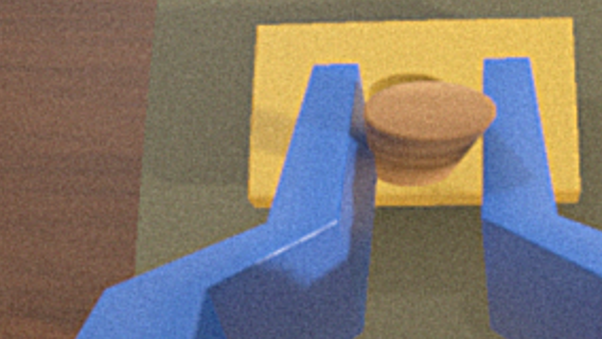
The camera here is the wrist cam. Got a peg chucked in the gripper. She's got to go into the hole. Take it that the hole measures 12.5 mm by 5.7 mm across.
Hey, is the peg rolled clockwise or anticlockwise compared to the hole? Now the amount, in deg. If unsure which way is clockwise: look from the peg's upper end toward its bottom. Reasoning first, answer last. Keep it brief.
Across its bottom, its midline runs from [371, 168] to [451, 168]
Matched to the hole, that would run from [371, 168] to [451, 168]
So it's rolled about 0°
Answer: 0 deg
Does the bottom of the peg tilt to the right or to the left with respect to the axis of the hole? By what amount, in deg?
left, 3 deg
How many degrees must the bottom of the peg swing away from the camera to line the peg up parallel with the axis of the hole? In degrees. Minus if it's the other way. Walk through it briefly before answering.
Bottom at [411, 168]
50 mm back along its center line: [423, 129]
If it were straight, that would be at [376, 32]
The difference has a component of 101.0 px nearer to the camera
At about 8.79 px/mm, that's 101.0 / 8.79 = 11.5 mm
Its upper end leans asin(11.5 / 50) = 13° that way, so its bottom points further from the camera
Answer: -13
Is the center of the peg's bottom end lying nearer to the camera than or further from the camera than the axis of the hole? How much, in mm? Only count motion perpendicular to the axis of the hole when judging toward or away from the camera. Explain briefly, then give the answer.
Bottom at [411, 168], hole at [407, 90]
Gap along the axis ≈ 5.2 mm
Pushed straight in, it lands at [414, 178]
Its miss has a component of 86.7 px nearer to the camera
Scale that way ≈ 6.08 px/mm
Offset = 86.7 / 6.08 = 14.3 mm
Answer: nearer, 14.3 mm
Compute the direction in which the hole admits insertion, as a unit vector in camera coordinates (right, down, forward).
[-0.04, 0.29, 0.96]
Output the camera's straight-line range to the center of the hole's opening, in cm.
17.6 cm
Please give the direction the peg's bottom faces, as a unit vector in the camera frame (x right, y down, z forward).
[-0.14, 0.08, 0.99]
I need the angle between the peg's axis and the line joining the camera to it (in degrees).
5 deg
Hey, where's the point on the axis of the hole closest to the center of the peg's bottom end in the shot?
[404, 78]
